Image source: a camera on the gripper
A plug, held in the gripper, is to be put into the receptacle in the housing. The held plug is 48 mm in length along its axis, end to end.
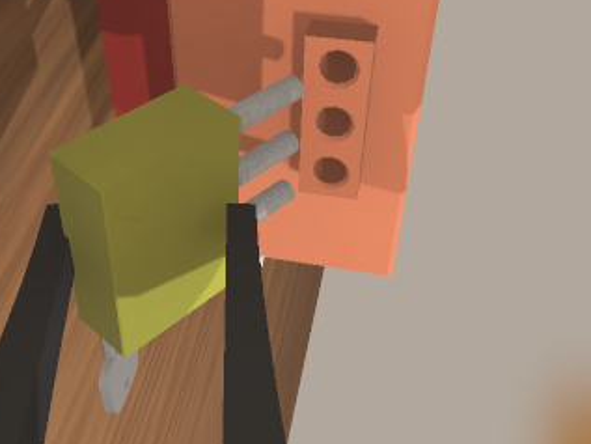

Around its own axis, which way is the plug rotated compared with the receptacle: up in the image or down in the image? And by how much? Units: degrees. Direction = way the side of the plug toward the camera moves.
Down, 1.3°
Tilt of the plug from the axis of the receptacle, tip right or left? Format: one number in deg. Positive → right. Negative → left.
31.4
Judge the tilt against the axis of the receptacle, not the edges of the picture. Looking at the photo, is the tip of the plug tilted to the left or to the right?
To the right.
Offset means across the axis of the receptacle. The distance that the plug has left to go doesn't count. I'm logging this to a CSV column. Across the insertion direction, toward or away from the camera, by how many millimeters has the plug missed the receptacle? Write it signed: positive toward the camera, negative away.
-4.1
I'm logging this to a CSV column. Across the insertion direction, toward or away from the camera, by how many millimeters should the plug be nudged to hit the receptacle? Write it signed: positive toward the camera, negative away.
4.1
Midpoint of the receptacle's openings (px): (332, 124)
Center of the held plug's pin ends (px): (289, 141)
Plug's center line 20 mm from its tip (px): (214, 186)
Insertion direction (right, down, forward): [0.23, -0.68, 0.69]
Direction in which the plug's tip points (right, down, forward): [0.71, -0.47, 0.53]
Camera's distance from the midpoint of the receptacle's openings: 15.1 cm
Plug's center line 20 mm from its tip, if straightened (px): (268, 209)
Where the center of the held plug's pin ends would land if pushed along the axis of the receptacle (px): (293, 131)
